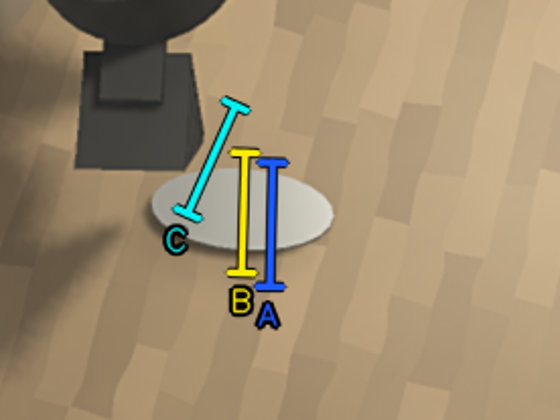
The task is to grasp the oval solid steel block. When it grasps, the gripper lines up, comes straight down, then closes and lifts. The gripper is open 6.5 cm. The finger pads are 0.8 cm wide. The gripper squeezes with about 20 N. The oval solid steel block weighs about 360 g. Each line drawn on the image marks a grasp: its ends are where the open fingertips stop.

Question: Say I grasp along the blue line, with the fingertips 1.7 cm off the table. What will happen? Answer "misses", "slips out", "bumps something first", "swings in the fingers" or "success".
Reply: misses
